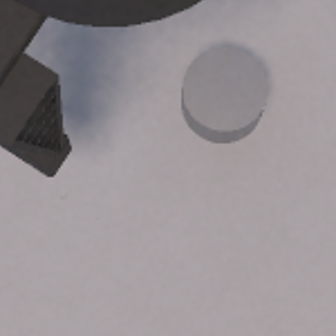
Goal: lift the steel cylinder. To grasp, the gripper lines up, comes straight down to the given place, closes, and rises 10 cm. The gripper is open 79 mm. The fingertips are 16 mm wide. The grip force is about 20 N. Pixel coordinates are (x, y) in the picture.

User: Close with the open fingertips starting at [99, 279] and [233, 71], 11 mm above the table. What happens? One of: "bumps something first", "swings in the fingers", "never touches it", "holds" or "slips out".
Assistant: bumps something first
